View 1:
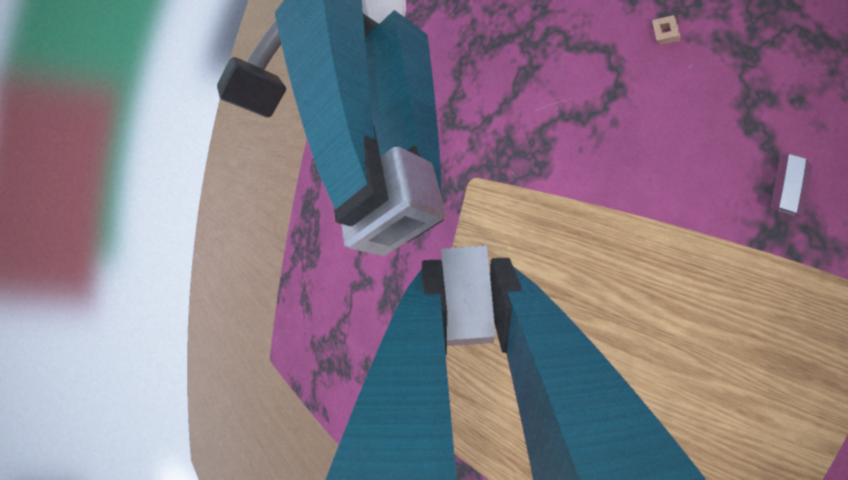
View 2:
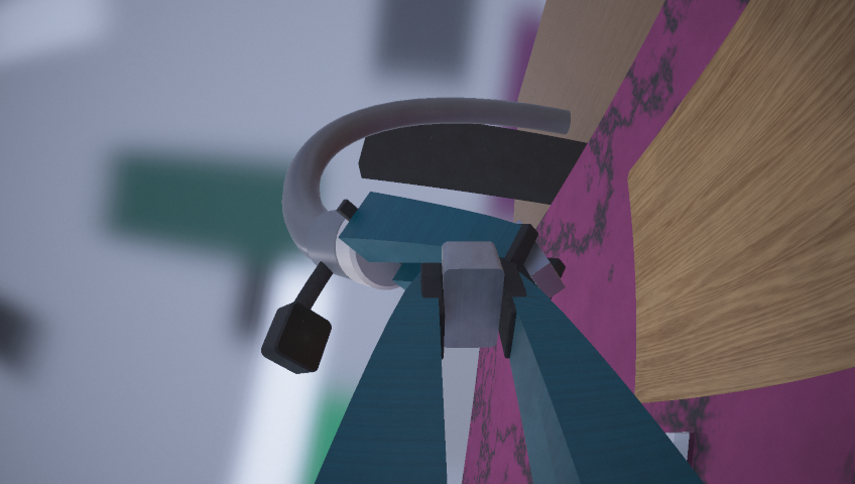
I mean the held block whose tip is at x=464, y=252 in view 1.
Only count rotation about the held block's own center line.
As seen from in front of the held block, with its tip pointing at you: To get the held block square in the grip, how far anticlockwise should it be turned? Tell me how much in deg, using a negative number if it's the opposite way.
5.7

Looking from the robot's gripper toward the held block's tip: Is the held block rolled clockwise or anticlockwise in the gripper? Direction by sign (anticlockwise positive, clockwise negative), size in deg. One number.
5.7

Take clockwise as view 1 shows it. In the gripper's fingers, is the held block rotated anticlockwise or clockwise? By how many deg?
5.7° anticlockwise
